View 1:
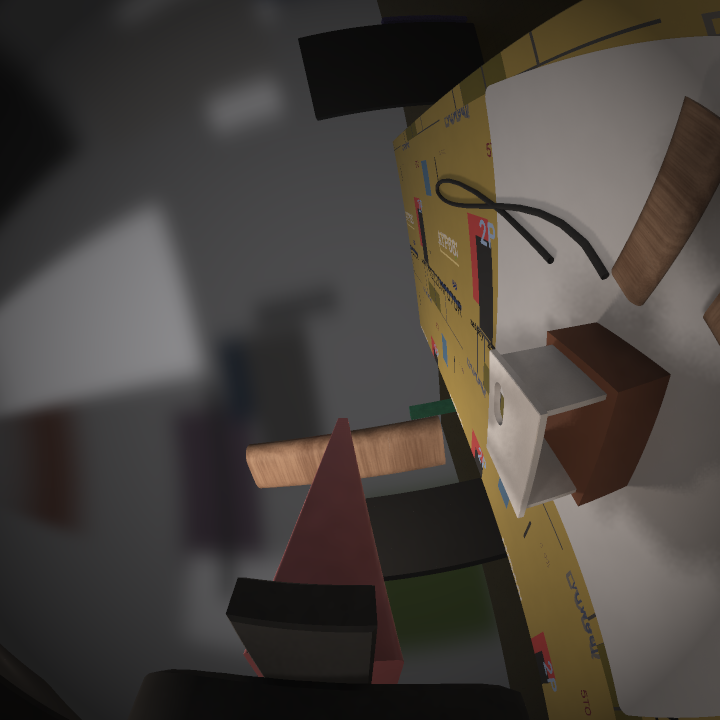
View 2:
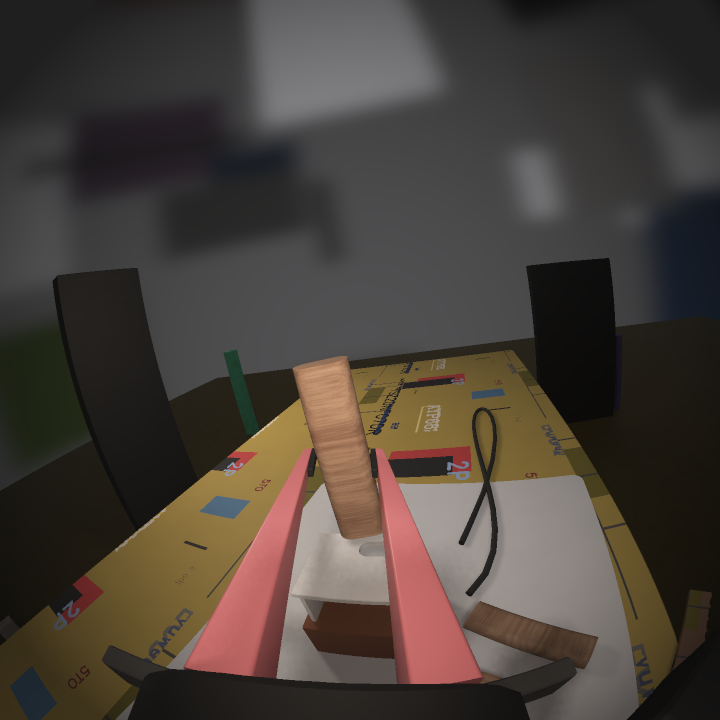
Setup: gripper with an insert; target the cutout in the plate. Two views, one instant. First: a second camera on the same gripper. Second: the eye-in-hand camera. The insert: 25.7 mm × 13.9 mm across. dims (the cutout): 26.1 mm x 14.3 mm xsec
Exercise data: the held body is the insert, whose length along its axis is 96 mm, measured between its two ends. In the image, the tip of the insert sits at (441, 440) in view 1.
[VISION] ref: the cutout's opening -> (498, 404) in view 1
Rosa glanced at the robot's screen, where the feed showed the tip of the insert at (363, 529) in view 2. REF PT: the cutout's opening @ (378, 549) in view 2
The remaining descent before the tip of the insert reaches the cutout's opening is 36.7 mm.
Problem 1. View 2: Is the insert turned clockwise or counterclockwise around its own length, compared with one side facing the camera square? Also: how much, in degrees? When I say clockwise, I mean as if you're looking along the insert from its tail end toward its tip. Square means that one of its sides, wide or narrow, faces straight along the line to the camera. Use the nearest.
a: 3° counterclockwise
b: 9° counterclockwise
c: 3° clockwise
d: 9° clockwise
d

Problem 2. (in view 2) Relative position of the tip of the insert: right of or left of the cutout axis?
left

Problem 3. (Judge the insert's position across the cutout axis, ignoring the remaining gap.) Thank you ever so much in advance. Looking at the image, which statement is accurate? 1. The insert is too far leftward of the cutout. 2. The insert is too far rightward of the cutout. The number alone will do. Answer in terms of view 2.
1

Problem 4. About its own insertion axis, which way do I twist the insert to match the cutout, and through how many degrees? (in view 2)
Clockwise, through 13 degrees.

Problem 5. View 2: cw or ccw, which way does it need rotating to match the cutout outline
cw

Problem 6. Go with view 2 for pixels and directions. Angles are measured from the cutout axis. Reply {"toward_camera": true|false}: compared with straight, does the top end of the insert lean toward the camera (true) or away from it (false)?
{"toward_camera": false}

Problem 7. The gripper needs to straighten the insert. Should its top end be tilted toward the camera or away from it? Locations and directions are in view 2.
toward

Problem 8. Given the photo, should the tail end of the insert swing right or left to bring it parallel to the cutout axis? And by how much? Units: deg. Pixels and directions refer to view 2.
1° right

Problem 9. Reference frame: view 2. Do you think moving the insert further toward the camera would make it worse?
Yes

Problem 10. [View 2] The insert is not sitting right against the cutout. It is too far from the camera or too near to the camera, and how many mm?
Too near to the camera, by 18 mm.

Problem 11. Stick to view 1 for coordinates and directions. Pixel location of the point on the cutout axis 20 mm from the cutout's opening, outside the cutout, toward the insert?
(464, 411)

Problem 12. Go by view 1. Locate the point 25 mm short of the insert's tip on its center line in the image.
(390, 449)

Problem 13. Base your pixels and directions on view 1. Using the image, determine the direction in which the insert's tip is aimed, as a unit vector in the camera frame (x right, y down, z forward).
[0.98, -0.19, -0.11]

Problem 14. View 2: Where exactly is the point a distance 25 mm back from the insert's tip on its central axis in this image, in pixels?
(353, 494)

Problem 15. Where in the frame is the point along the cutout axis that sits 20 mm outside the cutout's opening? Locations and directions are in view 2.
(373, 528)

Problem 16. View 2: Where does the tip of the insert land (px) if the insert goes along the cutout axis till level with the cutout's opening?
(374, 570)

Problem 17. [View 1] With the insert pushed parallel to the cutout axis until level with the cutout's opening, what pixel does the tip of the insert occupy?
(512, 424)

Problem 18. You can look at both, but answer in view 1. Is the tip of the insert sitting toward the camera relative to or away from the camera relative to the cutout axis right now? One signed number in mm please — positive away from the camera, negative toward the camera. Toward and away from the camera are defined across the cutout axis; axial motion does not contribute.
-15
